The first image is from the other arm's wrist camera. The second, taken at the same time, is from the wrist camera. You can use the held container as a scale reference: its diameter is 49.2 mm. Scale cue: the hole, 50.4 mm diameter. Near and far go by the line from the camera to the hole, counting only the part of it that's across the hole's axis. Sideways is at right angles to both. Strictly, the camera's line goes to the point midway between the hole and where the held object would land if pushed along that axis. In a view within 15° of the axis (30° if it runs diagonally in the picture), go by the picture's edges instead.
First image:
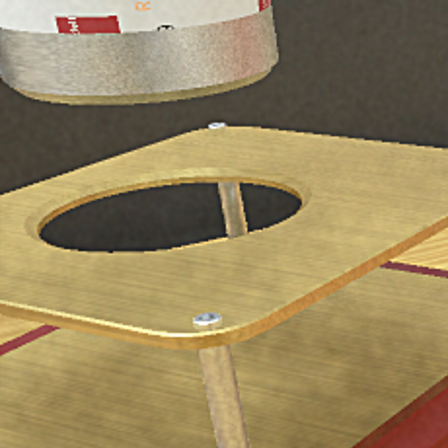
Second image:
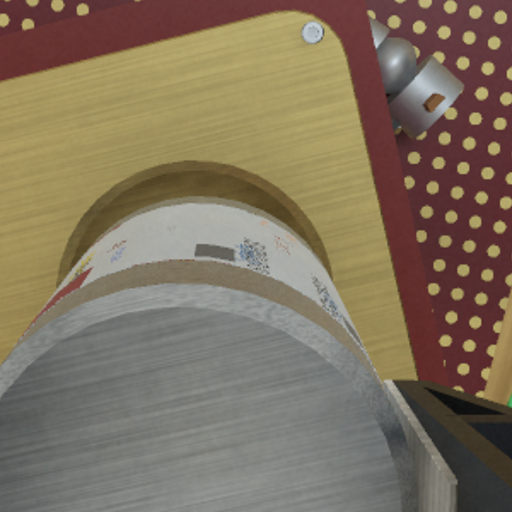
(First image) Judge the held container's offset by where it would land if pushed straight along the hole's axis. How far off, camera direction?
2 mm too far from the camera.

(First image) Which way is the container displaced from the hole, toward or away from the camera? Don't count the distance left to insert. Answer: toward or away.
away

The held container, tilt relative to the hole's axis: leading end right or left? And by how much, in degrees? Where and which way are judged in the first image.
1° left

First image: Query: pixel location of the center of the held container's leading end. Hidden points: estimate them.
(146, 75)

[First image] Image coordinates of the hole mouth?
(172, 205)

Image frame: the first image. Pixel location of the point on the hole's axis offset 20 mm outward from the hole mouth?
(149, 103)

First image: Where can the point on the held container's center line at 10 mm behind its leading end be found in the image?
(135, 20)

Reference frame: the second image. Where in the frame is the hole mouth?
(194, 299)

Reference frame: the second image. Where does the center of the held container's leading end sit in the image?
(200, 335)

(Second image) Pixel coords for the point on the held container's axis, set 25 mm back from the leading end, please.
(196, 374)

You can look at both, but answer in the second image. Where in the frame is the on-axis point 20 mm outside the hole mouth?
(193, 322)

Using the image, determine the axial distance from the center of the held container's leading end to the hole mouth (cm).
2.5

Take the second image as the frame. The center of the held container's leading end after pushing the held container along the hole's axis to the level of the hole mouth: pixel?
(200, 305)

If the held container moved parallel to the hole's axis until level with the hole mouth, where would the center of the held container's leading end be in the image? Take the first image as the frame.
(174, 203)

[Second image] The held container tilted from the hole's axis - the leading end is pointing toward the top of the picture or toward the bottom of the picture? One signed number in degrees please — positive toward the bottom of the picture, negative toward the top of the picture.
0
